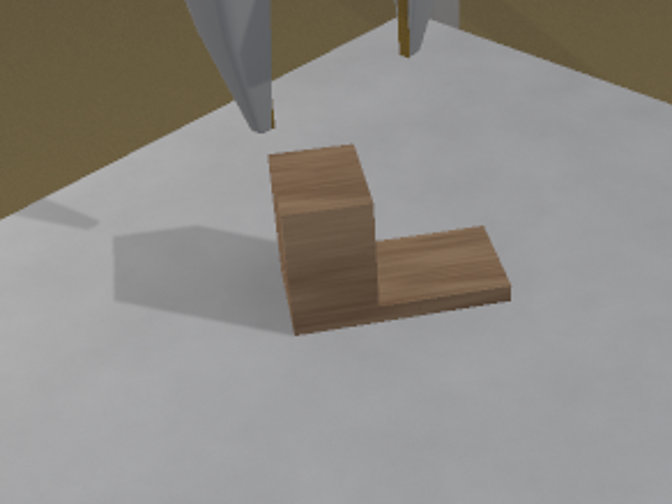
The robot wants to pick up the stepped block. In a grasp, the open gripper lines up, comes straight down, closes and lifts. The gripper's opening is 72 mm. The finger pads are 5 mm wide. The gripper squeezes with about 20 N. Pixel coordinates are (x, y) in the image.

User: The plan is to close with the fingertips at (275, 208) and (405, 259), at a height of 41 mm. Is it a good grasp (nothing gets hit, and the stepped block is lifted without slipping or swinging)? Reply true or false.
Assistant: false
